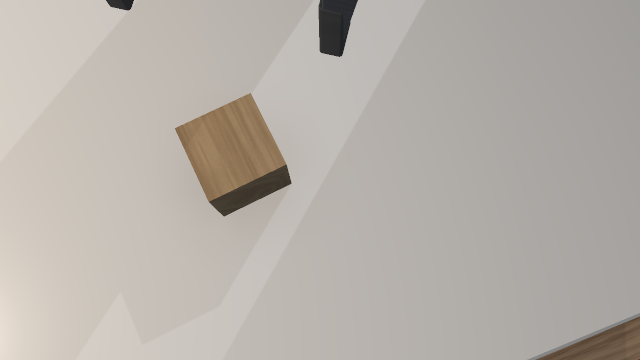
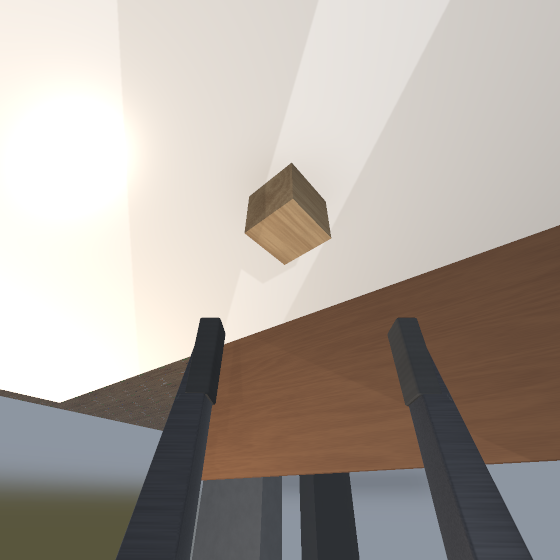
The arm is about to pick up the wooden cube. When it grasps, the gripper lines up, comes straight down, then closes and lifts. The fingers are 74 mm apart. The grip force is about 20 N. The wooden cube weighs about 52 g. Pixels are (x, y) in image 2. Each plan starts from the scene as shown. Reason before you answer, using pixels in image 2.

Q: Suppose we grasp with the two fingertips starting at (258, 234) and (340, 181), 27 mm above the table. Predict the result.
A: Way in: clear.
The fingers overlap it by 17 mm from their tips.
Width at the pads: 44 mm
Once gripped, the pads press on it head-on.
Weight: about 52 g
Center of mass: (287, 216), 4 mm horizontally from the middle of where it's gripped
The pads can hold that.
Answer: It's held firmly, and lifts cleanly.

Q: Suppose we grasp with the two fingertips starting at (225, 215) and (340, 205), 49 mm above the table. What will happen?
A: Way in: clear.
Between the pads: nothing. They close 4 mm short of it.
Answer: The fingers miss it, and close on air.

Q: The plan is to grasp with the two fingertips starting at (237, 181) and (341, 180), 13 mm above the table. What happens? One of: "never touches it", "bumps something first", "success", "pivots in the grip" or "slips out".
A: Way in: clear.
The fingers overlap it by 31 mm from their tips.
They meet a corner or a slope.
That's too steep for friction to hold.
Answer: slips out

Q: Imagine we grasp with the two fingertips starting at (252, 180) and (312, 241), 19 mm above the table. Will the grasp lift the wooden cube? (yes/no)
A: Way in: clear.
The fingers overlap it by 25 mm from their tips.
Width at the pads: 44 mm
Once gripped, the pads press on it head-on.
Weight: about 52 g
Center of mass: (287, 216), 2 mm horizontally from the middle of where it's gripped
The pads can hold that.
Answer: yes

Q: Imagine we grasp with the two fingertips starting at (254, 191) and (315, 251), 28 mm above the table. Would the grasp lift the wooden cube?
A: Way in: clear.
The fingers overlap it by 16 mm from their tips.
Width at the pads: 44 mm
Once gripped, the pads press on it head-on.
Weight: about 52 g
Center of mass: (287, 216), 2 mm horizontally from the middle of where it's gripped
The pads can hold that.
Answer: Yes
